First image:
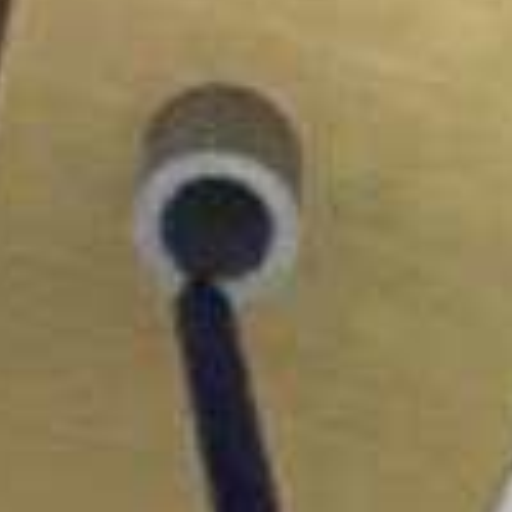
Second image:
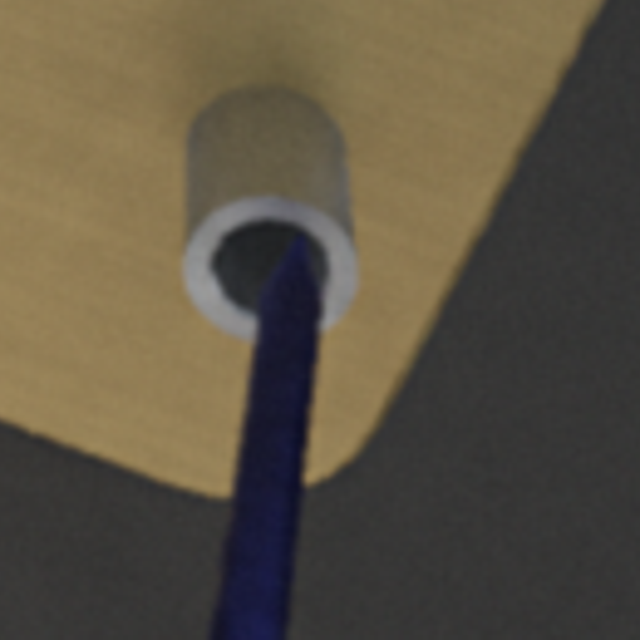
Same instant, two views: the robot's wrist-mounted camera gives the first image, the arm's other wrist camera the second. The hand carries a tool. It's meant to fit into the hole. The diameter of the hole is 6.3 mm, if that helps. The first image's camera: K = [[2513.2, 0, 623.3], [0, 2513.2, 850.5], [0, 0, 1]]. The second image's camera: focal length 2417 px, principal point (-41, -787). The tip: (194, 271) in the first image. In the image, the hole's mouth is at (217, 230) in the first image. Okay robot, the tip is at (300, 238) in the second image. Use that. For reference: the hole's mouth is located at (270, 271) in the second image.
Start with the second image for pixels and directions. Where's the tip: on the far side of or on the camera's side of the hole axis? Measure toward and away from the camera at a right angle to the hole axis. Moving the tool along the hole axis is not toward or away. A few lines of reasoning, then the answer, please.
The second image: tip at (300, 238), hole at (270, 271)
The first image: tip at (194, 271), hole at (217, 230)
Let g be the gap along the axis, d the offset away from the second image's camera, and s the offset to the right in the second image
s ≈ 1.7 mm
In the second image it looks -1.6 mm out along the axis: 0.62 g + 0.78 d - 0.01 s = -1.6
In the first image it looks 2.4 mm out along the axis: 0.42 g - 0.88 d + 0.22 s = 2.4
Solving: g = 0.2 mm, d = -2.2 mm
Final answer: camera's side
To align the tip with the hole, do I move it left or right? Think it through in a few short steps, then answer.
Tip at (300, 238), hole at (270, 271)
Gap along the axis ≈ 0.2 mm
Pushed straight in, it lands at (300, 236)
Its miss has a component of 31.5 px right
Scale that way ≈ 18.76 px/mm
Offset = 31.5 / 18.76 = 1.7 mm
Final answer: left
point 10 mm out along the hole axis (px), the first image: (211, 311)
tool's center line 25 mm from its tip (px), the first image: (241, 488)
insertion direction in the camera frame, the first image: [-0.10, -0.62, 0.78]
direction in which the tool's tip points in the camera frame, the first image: [-0.22, -0.60, 0.77]
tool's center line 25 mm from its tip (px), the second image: (250, 616)
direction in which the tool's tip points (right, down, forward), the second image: [0.22, -0.26, 0.94]
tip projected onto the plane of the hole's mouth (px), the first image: (194, 269)
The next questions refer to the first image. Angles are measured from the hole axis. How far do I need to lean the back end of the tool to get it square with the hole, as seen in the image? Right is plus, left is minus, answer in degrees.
-7°
